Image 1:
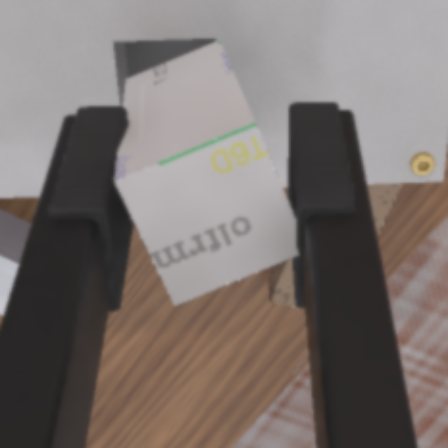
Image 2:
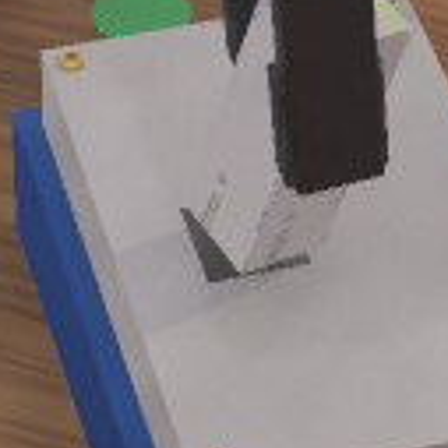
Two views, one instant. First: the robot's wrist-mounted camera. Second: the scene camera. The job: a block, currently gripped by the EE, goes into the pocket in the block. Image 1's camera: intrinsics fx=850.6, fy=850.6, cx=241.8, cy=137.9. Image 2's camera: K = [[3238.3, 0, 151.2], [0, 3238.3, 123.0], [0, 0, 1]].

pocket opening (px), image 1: [167, 86]
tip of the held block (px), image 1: [192, 104]
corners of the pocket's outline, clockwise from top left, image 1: [112, 41], [215, 38], [219, 127], [122, 131]
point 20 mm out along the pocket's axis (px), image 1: [163, 131]
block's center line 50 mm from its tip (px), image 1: [208, 186]
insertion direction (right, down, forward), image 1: [-0.03, -0.50, 0.87]
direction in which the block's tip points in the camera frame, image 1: [-0.10, -0.29, 0.95]
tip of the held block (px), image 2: [253, 224]
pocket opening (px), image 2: [245, 236]
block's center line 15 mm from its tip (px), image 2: [273, 174]
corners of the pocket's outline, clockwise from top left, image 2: [180, 208], [281, 189], [311, 263], [208, 283]
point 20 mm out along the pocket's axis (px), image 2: [247, 166]
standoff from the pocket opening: 8.9 mm
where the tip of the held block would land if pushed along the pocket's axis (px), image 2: [252, 254]
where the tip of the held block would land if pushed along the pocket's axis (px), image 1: [193, 85]
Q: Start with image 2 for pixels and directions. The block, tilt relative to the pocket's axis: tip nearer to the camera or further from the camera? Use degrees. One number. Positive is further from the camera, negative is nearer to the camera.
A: 1
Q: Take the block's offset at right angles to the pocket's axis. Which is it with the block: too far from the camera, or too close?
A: Too close to the camera, 5.2 mm.
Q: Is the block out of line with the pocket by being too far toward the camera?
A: Yes
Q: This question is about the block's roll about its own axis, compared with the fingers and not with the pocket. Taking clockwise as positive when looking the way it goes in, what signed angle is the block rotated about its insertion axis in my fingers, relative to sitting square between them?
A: -21°
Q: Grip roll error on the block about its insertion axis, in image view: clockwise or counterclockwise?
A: counterclockwise
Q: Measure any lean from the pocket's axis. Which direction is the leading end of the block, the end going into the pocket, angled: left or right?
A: left
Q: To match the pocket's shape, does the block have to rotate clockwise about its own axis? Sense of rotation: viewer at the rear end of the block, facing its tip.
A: yes
